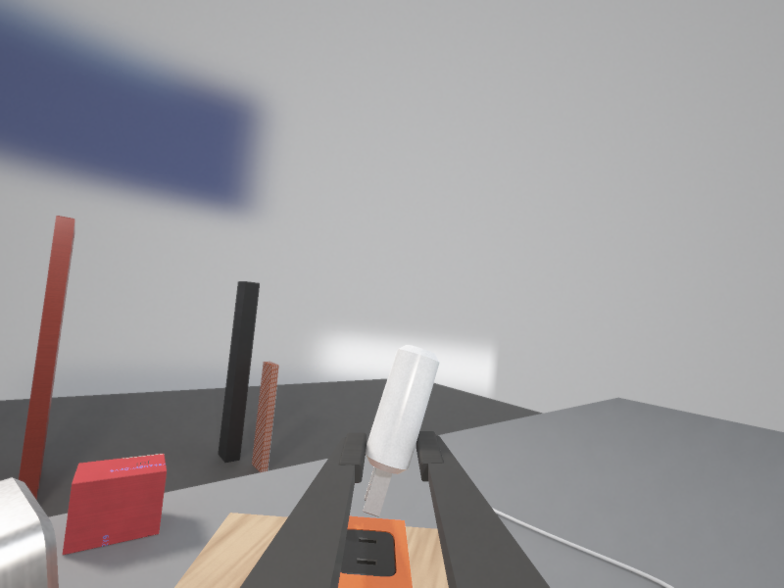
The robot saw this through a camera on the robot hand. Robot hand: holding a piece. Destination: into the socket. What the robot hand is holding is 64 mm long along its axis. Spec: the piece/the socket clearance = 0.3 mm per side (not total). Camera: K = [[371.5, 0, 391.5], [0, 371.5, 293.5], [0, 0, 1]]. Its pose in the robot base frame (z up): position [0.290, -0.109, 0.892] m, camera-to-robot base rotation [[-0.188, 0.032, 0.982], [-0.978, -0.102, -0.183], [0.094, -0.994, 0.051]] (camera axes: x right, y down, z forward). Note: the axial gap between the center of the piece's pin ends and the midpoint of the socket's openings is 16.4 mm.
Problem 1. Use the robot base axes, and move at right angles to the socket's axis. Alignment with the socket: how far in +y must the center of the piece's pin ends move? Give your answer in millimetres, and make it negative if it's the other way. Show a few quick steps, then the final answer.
Move right ≈ 0.1 mm, along [-0.18, -0.98, 0.00]
Move away from the camera ≈ 0.7 mm, along [0.98, -0.18, 0.00]
y: 0.1 × -0.98 + 0.7 × -0.18 = -0.2 mm
So: -0.2
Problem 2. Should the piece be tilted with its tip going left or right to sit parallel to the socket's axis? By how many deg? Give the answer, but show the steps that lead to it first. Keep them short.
Tip at [371, 508]
50 mm back along its center line: [409, 381]
If it were straight, that would be at [383, 377]
The difference has a component of 27.4 px right
At about 2.48 px/mm, that's 27.4 / 2.48 = 11.0 mm
Its top leans asin(11.0 / 50) = 13° that way, so its tip points left
So: 13° right
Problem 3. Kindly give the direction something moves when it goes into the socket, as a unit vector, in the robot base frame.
[0.00, 0.00, -1.00]
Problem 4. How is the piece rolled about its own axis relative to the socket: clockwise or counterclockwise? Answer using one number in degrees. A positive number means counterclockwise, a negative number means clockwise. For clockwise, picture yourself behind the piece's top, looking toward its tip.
-1
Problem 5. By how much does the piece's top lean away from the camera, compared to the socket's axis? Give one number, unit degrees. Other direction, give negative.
9
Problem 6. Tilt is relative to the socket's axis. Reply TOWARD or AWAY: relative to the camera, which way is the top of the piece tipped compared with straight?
AWAY
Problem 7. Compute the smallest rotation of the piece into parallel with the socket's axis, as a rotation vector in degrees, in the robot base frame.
[-14, -7, 0]
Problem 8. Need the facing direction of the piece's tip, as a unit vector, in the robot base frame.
[-0.12, 0.25, -0.96]
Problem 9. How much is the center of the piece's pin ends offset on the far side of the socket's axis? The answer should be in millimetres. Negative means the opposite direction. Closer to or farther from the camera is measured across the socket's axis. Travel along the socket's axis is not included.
-0.7
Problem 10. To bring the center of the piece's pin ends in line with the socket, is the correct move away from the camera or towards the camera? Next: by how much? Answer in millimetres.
0.7 mm away
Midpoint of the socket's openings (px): [367, 550]
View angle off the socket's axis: 58°
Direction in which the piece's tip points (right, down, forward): [-0.31, 0.93, -0.21]
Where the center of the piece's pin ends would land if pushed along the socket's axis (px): [366, 551]
